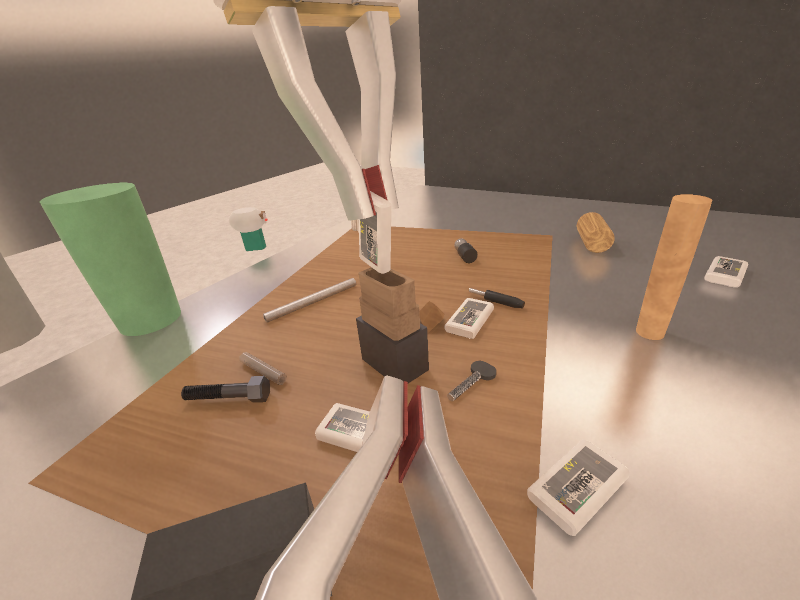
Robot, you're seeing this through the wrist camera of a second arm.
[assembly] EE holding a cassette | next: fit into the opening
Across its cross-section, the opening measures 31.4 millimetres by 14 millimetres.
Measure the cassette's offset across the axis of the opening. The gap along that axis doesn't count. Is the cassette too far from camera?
Yes
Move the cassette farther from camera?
No
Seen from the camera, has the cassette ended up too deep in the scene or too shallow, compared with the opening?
Too deep
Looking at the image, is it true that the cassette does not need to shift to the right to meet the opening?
No
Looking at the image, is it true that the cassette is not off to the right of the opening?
Yes
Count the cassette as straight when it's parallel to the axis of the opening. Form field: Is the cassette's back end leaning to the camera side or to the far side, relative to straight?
The back end leans 9° to the camera side.
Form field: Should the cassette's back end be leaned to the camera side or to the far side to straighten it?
The back end should be leaned 9° to the far side.
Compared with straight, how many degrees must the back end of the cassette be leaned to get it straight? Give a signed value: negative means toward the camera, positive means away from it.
+9°
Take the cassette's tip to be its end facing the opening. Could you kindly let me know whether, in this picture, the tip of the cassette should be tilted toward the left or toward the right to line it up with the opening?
The tip should be tilted toward the right.
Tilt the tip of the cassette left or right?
Right
